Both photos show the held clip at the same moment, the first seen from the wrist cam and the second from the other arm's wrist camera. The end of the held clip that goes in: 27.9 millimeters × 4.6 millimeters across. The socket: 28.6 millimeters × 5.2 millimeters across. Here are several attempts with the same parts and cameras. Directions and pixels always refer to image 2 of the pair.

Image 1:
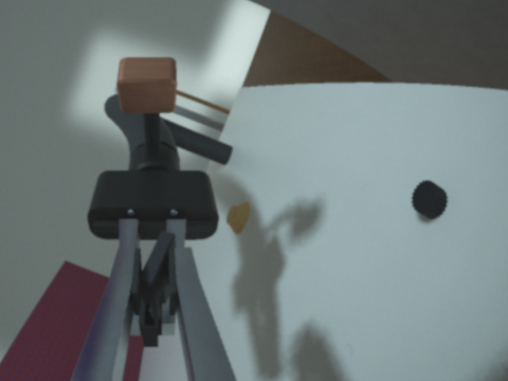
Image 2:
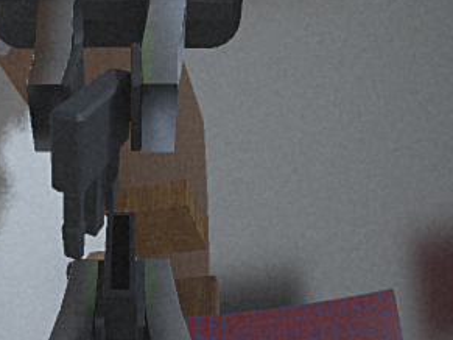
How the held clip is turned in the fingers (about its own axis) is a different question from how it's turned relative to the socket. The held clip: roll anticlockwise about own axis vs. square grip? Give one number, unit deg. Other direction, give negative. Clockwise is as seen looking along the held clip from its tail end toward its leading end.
-20
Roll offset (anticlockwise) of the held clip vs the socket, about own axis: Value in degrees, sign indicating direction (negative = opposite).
-21
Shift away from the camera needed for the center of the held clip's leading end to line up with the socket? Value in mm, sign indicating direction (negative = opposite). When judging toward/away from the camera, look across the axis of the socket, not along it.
-1.6
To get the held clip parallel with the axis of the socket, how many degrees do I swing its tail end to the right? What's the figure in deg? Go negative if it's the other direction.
-4
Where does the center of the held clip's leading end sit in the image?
(92, 229)
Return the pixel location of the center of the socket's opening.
(120, 249)
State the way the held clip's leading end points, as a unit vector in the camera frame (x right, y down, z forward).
[-0.07, 0.88, 0.47]
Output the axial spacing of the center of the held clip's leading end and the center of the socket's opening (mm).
6.8

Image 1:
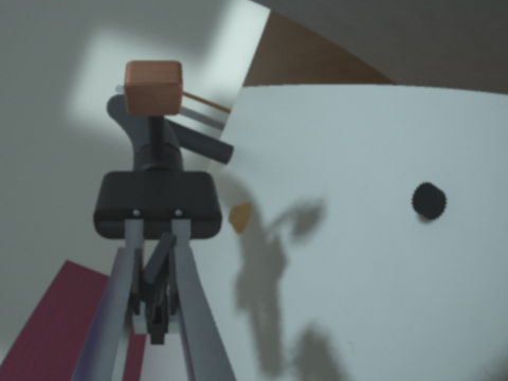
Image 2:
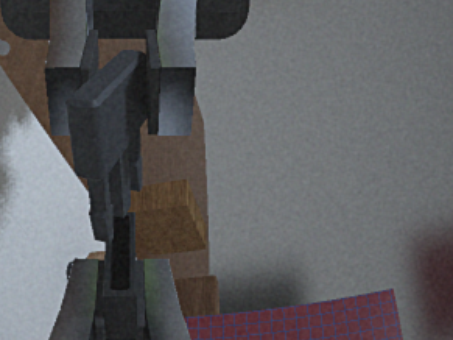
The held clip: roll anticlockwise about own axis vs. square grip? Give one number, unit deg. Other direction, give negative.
-21
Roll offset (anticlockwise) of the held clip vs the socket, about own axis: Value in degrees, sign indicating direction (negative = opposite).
-21
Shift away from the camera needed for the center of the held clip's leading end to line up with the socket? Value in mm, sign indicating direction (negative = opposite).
-5.4
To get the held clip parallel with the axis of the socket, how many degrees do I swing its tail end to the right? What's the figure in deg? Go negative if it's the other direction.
2
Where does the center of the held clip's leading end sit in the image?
(119, 211)
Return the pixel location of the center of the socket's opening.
(120, 249)
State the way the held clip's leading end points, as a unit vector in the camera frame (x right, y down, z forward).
[0.04, 0.85, 0.52]
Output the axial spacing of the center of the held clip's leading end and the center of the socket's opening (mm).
9.6

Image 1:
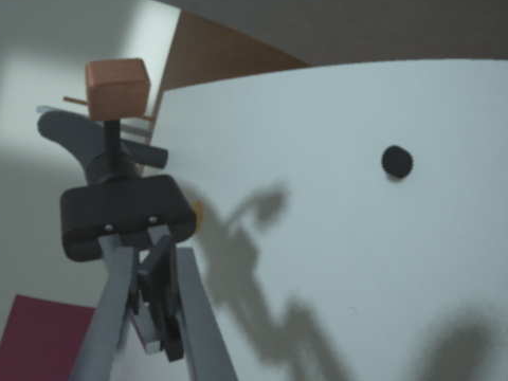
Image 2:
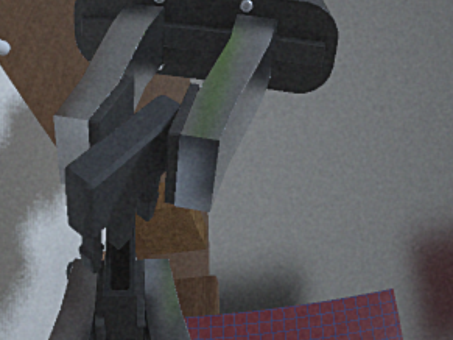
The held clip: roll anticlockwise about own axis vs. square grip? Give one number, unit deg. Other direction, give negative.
-23
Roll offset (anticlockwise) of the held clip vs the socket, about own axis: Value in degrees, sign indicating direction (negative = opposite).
-39
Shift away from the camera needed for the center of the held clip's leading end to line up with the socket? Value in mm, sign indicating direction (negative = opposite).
-0.1
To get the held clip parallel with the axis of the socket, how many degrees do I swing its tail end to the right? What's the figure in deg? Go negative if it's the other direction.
-4
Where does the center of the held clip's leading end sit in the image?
(119, 239)
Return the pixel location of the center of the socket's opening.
(120, 249)
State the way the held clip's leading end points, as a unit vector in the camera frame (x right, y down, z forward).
[-0.07, 0.69, 0.72]
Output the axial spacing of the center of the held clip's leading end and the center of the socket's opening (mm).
4.0

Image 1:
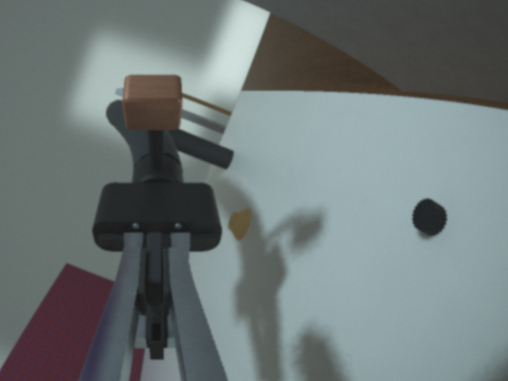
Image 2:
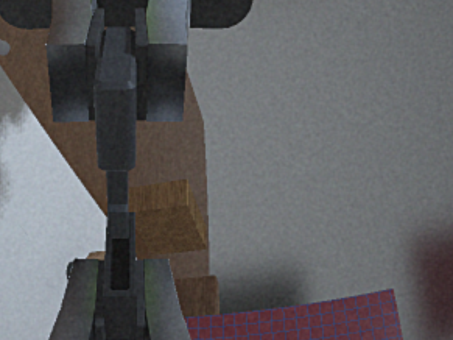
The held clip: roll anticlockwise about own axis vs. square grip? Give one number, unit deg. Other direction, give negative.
0
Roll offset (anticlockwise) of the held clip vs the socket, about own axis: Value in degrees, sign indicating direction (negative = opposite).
0
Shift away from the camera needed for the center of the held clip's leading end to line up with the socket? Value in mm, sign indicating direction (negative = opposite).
0.0
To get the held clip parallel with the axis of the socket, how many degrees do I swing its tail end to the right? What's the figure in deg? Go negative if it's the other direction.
0
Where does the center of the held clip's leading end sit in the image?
(119, 202)
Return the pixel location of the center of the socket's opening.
(120, 249)
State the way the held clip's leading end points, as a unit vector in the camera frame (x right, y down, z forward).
[0.00, 0.83, 0.55]
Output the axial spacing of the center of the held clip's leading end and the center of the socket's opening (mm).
17.5

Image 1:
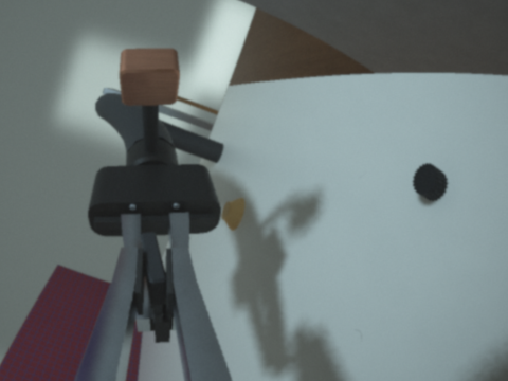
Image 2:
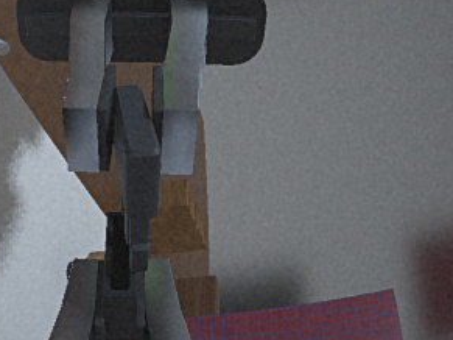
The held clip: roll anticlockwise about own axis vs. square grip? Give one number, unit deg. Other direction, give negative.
10
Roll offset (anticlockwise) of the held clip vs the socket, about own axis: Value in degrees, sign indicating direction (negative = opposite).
7
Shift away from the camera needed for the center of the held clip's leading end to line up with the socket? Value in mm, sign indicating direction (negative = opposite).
-4.1
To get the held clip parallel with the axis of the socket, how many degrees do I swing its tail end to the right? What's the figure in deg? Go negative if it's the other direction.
0
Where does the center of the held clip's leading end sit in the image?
(133, 238)
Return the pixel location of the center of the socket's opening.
(120, 249)
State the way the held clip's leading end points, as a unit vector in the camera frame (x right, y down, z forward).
[0.00, 0.84, 0.55]
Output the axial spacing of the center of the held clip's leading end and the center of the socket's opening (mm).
0.2
